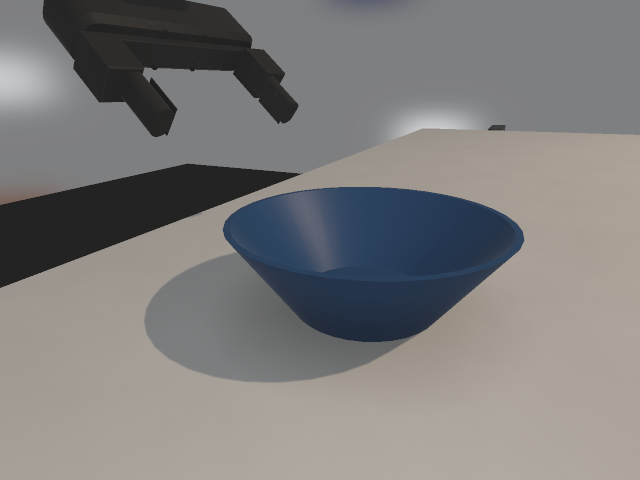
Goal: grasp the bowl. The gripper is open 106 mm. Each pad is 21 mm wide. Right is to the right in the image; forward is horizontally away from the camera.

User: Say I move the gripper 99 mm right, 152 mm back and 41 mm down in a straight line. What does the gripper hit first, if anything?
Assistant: Nothing
